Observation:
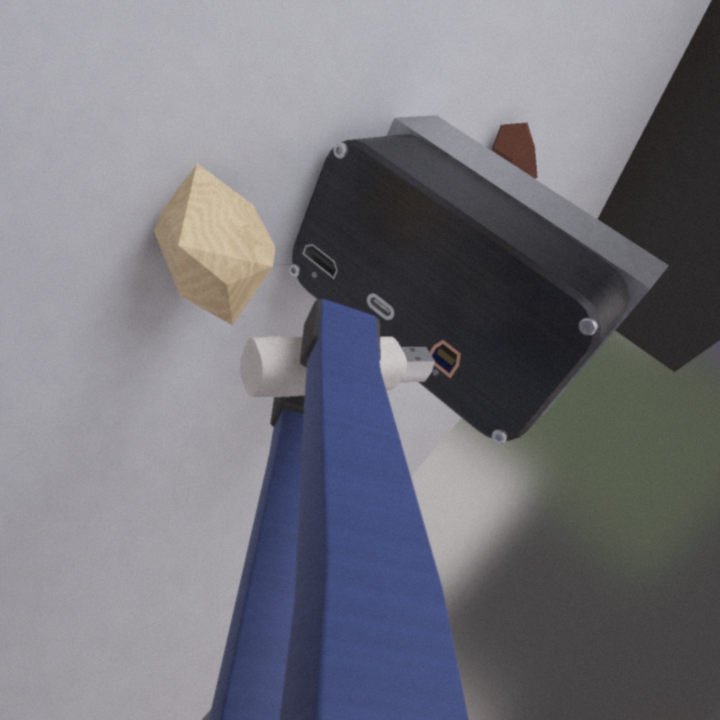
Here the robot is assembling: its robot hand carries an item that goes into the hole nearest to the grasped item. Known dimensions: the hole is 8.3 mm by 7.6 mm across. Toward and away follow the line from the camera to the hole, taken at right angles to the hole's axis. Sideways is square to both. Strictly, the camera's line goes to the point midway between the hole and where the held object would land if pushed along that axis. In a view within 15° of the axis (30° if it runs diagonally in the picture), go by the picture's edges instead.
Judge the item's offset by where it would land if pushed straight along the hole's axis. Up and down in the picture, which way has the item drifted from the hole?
Up
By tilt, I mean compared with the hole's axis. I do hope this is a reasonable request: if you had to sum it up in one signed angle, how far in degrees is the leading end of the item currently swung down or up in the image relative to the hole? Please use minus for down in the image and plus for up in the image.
-26°
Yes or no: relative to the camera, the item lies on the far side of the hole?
No
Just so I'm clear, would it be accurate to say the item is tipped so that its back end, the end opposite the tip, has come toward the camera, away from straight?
No
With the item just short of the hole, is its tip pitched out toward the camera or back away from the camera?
Out toward the camera
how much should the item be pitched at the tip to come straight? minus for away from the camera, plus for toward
-9°
